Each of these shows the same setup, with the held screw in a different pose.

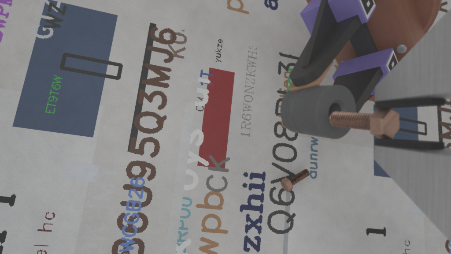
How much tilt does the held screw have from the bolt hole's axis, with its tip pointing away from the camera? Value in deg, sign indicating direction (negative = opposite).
0

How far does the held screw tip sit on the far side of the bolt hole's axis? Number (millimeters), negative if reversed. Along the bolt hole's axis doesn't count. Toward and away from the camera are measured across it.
-3.3

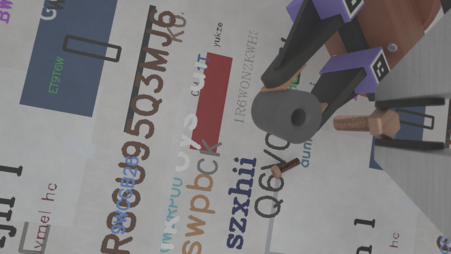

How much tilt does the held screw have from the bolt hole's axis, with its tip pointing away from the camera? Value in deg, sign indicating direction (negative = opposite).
3

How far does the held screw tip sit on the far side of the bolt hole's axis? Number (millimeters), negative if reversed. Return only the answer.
11.2

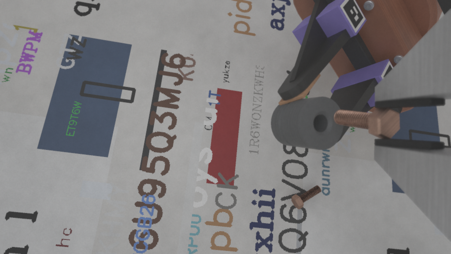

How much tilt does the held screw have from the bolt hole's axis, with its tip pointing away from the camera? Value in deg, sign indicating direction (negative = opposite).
2

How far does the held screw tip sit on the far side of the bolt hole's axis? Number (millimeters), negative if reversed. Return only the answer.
3.6

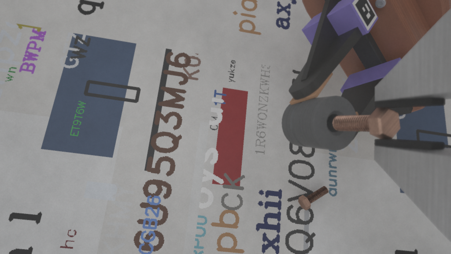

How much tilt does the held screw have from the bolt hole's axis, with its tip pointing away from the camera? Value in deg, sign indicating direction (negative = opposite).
0

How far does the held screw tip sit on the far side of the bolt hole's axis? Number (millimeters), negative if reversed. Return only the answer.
0.0

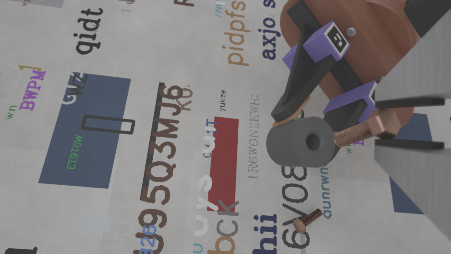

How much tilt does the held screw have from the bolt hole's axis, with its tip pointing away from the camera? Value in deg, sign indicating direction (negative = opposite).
-1

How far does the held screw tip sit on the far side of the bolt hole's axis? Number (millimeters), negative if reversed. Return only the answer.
2.5

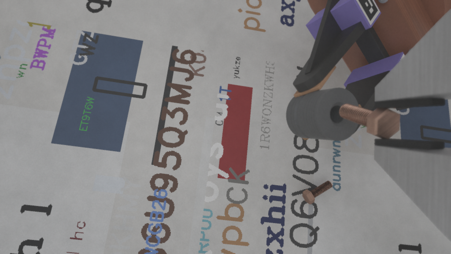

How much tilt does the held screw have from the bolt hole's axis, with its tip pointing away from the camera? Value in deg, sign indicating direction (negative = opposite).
9

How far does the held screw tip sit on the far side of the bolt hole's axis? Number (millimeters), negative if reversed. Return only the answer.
-0.3

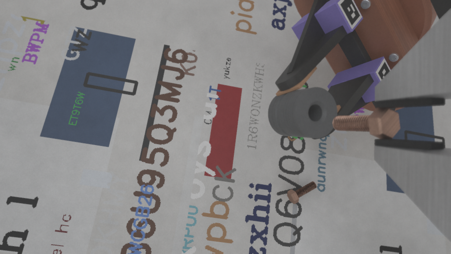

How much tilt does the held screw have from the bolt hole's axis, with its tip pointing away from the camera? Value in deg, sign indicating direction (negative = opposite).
0

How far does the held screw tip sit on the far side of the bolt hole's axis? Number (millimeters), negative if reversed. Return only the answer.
1.6

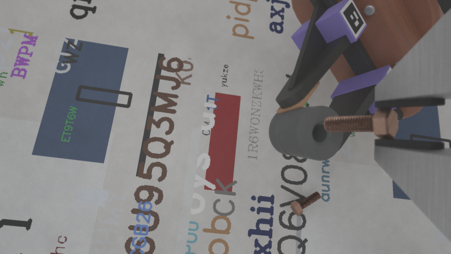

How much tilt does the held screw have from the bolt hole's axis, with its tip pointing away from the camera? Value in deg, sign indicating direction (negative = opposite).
-18

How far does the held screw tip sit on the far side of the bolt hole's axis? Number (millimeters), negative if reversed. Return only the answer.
-0.4
